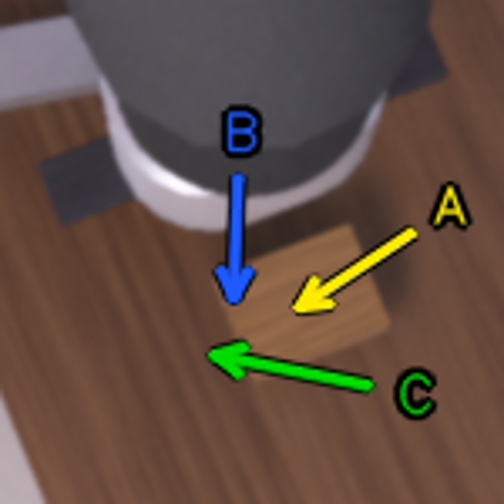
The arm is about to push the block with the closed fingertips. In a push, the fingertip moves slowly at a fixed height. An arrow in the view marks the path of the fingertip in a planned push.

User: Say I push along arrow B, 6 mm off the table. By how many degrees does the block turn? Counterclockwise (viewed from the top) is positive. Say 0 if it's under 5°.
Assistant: 35
